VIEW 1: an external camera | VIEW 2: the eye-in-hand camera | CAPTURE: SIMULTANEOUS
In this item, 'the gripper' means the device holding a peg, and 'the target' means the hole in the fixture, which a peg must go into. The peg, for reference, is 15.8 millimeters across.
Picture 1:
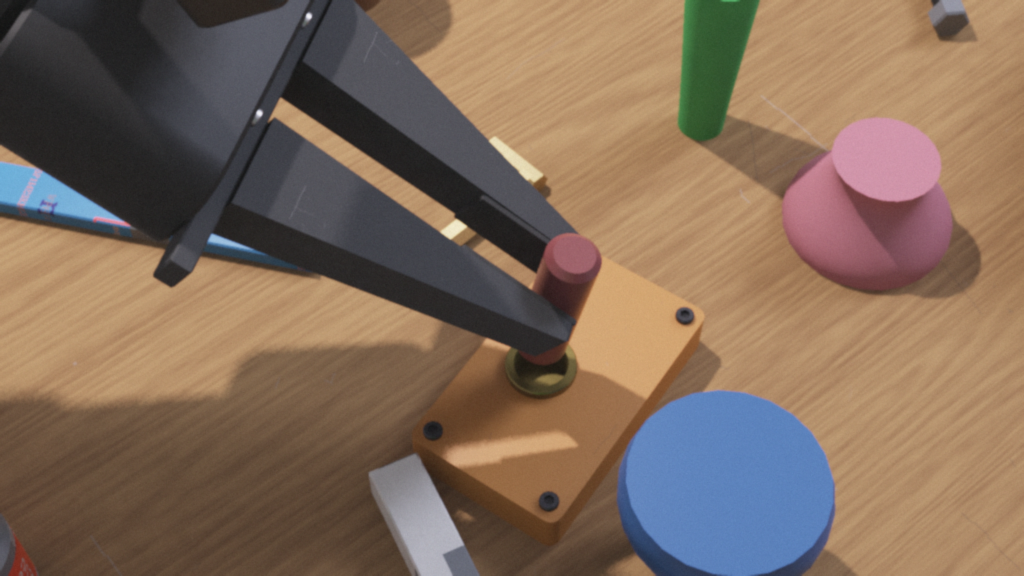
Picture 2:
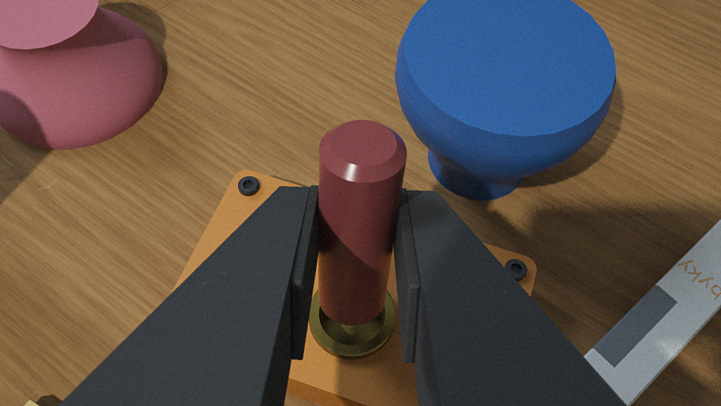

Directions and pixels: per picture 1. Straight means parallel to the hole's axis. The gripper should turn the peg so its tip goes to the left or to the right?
So the tip goes to the right.

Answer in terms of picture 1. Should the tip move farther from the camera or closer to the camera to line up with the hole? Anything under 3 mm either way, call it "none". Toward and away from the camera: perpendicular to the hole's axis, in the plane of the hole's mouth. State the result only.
none

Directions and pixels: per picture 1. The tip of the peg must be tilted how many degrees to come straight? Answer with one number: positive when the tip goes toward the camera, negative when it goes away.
+4°

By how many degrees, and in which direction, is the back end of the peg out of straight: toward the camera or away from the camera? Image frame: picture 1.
4°, toward the camera

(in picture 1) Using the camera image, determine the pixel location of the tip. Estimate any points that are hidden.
(539, 344)

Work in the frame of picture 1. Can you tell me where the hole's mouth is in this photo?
(541, 362)

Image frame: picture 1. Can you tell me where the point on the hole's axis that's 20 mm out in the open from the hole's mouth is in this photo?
(542, 326)

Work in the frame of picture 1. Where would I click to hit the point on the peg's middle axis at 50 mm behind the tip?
(573, 258)

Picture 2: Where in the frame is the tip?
(351, 300)

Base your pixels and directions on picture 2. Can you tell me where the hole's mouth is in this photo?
(352, 312)

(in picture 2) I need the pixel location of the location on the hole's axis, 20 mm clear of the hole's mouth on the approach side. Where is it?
(352, 280)

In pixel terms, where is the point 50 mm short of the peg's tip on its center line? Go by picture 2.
(363, 149)

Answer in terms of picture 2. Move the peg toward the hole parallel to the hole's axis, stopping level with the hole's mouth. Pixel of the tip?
(351, 315)

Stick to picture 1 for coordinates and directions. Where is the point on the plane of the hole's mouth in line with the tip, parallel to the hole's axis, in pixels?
(539, 361)

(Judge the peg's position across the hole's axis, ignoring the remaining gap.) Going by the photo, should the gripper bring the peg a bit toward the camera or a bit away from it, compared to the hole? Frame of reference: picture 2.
A bit away from the camera, 0.7 mm.

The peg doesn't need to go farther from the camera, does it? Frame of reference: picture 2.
Yes, it does.
